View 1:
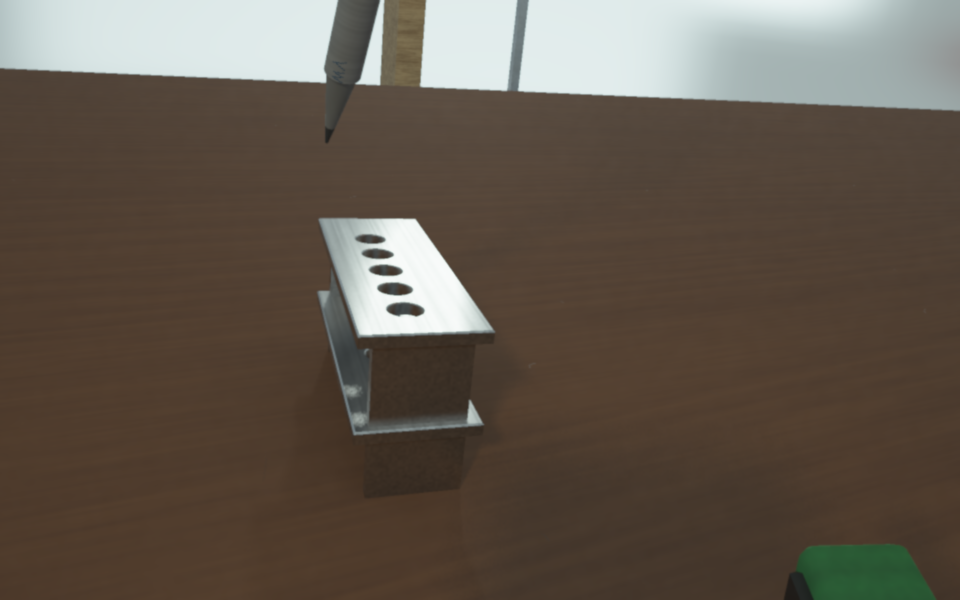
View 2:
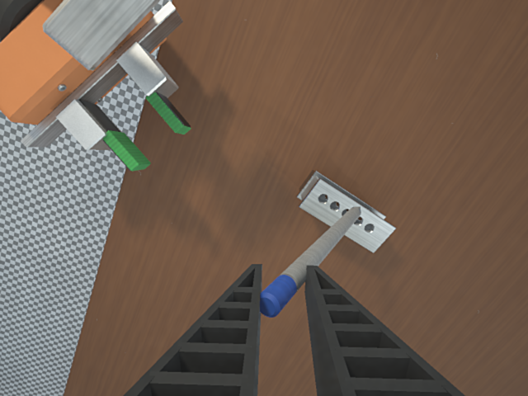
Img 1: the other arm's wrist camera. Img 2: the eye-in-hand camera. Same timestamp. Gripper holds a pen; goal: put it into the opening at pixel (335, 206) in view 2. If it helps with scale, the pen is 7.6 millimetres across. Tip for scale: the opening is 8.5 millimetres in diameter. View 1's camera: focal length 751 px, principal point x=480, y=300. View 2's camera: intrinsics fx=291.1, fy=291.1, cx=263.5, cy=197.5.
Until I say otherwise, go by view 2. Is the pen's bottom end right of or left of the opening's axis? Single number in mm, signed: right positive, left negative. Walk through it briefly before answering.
Leading end at x=360, y=206, opening at x=335, y=206
Gap along the axis ≈ 34.6 mm
Pushed straight in, it lands at x=348, y=190
Its miss has a component of 11.7 px right
Scale that way ≈ 1.2 px/mm
Offset = 11.7 / 1.2 = 9.8 mm
Answer: 9.8

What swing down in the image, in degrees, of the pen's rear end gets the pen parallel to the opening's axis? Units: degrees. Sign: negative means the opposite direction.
9

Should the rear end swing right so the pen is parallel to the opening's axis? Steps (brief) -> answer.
Leading end at x=360, y=206
50 mm back along its center line: x=344, y=223
If it were straight, that would be at x=385, y=241
The difference has a component of 39.7 px left
At about 1.78 px/mm, that's 39.7 / 1.78 = 22.3 mm
Its rear end leans asin(22.3 / 50) = 26° that way, so its leading end points right
Answer: yes

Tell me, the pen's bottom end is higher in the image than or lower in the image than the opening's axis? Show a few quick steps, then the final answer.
Leading end at x=360, y=206, opening at x=335, y=206
Gap along the axis ≈ 34.6 mm
Pushed straight in, it lands at x=348, y=190
Its miss has a component of 15.6 px up in the image
Scale that way ≈ 1.12 px/mm
Offset = 15.6 / 1.12 = 13.9 mm
Answer: higher
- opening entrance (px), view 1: x=395, y=288
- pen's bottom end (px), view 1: x=326, y=142
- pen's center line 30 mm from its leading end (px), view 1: x=354, y=19
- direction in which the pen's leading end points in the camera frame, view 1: [-0.32, 0.63, 0.70]
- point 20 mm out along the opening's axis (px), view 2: x=340, y=216
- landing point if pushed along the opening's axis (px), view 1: x=323, y=288

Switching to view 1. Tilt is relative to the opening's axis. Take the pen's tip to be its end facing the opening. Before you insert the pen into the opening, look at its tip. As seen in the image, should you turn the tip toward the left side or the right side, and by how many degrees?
The right side, 10 degrees

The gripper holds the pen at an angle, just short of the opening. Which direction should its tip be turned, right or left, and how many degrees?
Right, 10 degrees

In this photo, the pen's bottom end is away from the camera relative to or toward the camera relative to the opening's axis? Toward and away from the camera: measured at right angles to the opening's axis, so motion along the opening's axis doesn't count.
toward

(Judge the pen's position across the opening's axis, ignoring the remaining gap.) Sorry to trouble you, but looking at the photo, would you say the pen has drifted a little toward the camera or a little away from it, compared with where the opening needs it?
toward
